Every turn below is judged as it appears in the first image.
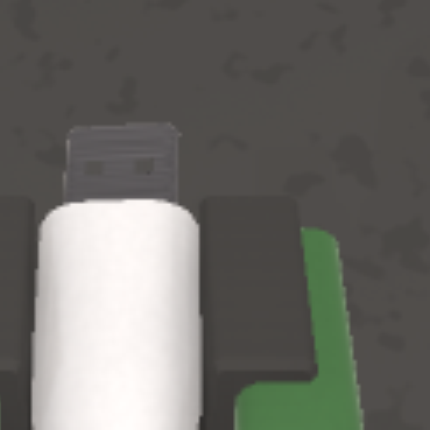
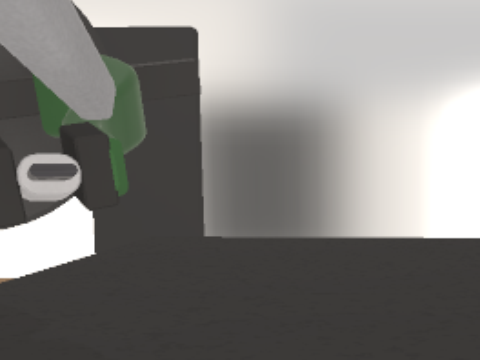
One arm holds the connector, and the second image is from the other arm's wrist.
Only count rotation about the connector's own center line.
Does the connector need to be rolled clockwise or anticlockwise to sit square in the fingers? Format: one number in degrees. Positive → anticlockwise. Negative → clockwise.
-10

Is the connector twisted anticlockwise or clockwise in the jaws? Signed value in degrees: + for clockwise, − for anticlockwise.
-10
